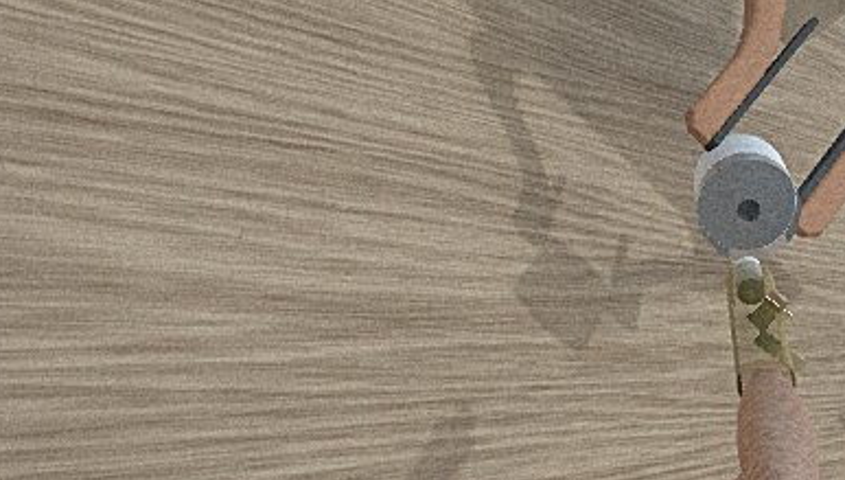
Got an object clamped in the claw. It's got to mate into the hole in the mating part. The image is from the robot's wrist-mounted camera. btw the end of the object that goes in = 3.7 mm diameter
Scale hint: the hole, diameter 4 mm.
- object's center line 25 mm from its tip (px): (759, 345)
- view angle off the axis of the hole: 15°
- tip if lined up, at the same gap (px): (766, 274)
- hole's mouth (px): (748, 211)
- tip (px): (747, 268)
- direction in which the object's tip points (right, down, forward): [0.02, -0.38, 0.92]

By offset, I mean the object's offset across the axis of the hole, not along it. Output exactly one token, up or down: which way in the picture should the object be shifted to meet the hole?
down

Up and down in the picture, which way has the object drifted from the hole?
Up

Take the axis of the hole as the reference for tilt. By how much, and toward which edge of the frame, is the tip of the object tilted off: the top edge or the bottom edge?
4° toward the top edge
